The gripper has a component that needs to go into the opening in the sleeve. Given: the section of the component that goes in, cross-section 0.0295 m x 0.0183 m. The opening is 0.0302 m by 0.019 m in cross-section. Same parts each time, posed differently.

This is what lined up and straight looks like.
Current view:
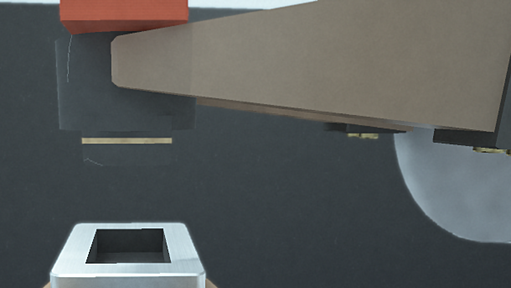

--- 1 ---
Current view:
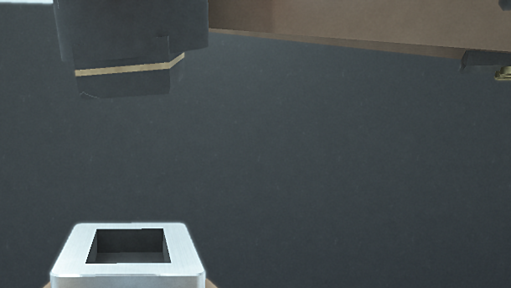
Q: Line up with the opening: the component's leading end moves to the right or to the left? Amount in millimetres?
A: 2.4 mm left

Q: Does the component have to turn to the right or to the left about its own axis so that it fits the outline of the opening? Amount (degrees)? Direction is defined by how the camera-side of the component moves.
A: 11 degrees right

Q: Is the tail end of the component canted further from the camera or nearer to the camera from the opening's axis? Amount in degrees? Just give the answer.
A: 9 degrees nearer

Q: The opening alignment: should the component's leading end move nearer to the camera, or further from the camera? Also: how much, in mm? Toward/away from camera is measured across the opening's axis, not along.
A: 2.7 mm further
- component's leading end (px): [138, 87]
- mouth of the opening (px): [129, 243]
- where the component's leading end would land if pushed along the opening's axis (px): [138, 246]

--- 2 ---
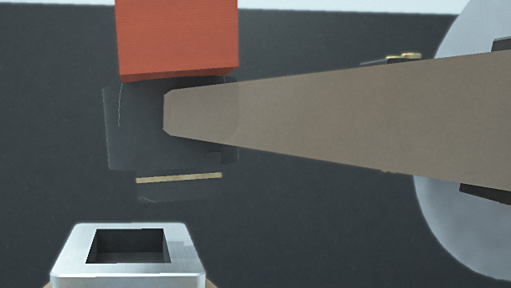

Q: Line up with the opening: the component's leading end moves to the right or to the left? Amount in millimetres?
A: 11.3 mm left

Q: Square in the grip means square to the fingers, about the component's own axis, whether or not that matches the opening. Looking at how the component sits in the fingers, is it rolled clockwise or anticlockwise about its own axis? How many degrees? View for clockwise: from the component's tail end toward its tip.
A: 0 degrees

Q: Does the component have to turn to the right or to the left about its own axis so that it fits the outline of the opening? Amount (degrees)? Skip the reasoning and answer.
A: 0 degrees

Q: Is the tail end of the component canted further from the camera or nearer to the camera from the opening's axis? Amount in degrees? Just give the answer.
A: 2 degrees further

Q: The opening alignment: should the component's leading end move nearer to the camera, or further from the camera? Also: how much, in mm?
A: 3.0 mm nearer
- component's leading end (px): [174, 192]
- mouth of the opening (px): [129, 243]
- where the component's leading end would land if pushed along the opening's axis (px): [173, 240]

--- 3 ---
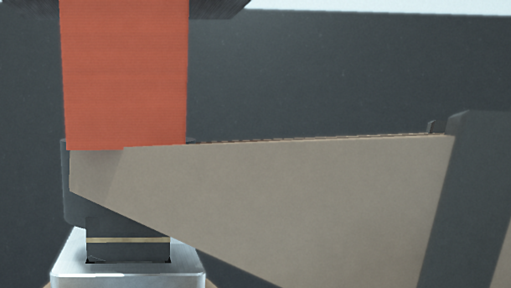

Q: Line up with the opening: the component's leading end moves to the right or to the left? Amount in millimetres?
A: 0.0 mm

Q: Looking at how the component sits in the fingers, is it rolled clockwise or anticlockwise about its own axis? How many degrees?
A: 30 degrees anticlockwise

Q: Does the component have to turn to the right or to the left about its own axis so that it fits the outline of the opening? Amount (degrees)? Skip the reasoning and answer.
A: 0 degrees

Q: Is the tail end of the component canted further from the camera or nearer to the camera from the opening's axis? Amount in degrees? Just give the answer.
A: 1 degree nearer

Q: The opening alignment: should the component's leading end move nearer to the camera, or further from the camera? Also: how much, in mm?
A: 0.0 mm
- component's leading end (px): [129, 242]
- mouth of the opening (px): [129, 243]
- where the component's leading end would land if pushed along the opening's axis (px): [129, 243]

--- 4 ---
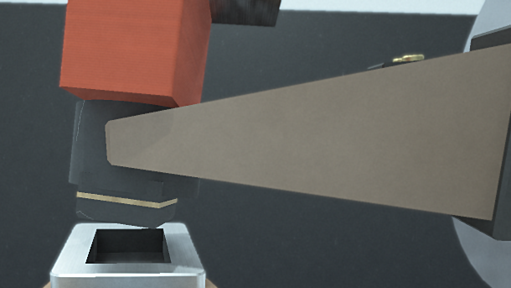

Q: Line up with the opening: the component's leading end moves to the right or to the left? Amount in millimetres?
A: 0.3 mm left

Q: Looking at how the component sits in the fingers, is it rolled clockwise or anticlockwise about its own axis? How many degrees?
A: 0 degrees

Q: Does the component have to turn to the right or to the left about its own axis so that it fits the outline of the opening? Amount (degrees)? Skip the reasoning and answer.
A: 13 degrees right

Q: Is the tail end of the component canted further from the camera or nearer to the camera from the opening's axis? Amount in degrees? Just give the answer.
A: 7 degrees further

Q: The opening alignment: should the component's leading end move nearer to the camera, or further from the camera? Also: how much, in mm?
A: 0.0 mm
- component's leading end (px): [130, 218]
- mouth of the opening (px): [129, 243]
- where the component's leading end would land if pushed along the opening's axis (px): [130, 243]
